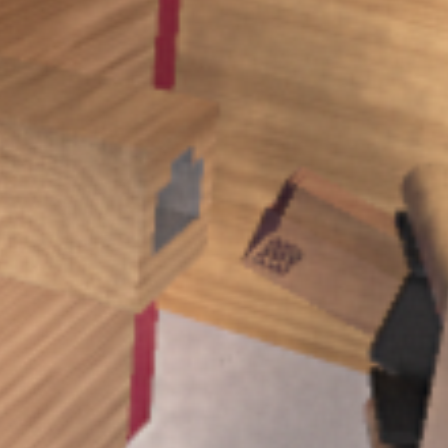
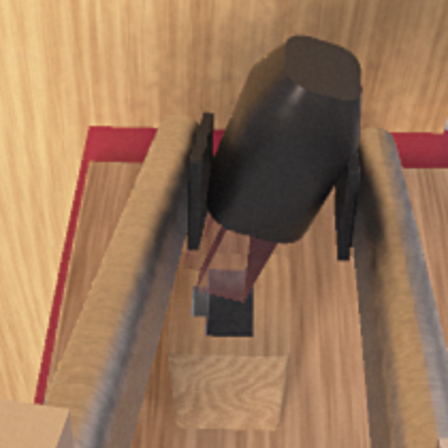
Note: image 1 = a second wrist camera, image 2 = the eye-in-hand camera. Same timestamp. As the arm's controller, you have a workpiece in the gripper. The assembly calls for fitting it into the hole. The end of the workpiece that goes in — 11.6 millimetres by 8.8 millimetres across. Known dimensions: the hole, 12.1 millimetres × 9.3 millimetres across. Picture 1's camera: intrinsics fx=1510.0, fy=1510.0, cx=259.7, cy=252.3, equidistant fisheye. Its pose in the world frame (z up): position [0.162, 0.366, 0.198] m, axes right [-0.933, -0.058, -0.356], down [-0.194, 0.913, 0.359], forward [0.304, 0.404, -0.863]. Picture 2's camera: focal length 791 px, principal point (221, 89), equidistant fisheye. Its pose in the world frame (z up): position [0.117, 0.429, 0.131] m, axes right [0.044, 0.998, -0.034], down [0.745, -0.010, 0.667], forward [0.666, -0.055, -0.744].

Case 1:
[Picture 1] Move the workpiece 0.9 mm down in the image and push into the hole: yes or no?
No. Swing the workpiece's rear end 15° up in the image and 7° toward the camera, pivoting on its leading end. Twist it 4° counterclockwise, as seen from its rear end. Then make that move, and push it straight in.
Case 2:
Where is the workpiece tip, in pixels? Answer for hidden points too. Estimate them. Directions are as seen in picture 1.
(271, 218)
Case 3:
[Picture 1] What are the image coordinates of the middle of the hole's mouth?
(178, 205)
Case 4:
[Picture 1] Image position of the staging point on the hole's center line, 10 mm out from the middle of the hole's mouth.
(270, 227)
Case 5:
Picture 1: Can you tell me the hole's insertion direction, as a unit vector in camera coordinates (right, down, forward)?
[-0.93, -0.23, 0.29]
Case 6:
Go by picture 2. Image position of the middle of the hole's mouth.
(230, 302)
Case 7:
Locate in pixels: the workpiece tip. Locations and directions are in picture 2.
(223, 263)
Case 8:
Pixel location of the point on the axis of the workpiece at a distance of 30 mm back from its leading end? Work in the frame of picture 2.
(299, 115)
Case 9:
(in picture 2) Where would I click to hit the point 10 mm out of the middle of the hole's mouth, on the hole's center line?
(230, 263)
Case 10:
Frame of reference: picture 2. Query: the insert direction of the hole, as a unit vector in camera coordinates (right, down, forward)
[0.00, 0.74, 0.67]
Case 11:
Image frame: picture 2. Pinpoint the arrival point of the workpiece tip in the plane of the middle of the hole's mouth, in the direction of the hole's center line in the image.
(223, 302)
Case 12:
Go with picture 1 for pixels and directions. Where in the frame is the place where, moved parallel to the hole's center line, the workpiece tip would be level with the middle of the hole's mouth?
(179, 196)
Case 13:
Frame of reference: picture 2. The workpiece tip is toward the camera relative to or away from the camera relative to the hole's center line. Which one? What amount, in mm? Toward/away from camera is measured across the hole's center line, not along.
away, 0.1 mm
